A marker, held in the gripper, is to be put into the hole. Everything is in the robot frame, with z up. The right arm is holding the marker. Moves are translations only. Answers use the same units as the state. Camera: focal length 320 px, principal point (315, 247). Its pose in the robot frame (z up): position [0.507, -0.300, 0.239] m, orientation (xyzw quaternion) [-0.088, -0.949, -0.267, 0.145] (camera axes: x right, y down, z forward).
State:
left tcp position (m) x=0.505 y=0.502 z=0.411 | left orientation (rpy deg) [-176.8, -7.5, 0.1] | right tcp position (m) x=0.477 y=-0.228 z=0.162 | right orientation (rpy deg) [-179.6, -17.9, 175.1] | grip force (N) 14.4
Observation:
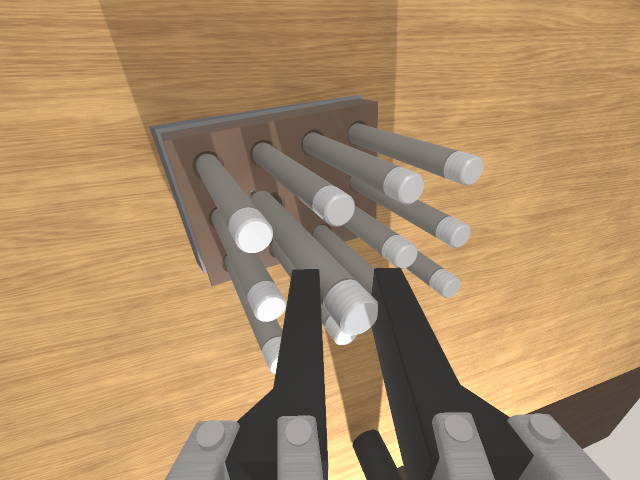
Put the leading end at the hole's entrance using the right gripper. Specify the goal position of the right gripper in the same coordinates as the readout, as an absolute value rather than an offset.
x=0.463 y=-0.208 z=0.142
